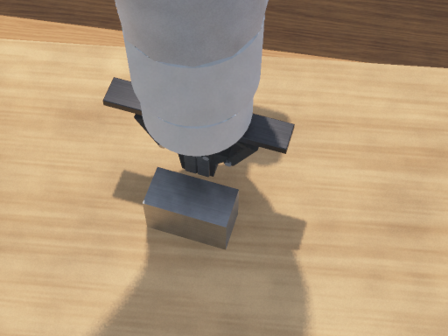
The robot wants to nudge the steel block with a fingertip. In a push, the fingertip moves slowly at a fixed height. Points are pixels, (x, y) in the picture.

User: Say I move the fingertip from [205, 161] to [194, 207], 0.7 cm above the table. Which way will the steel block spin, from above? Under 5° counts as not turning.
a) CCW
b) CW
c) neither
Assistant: c
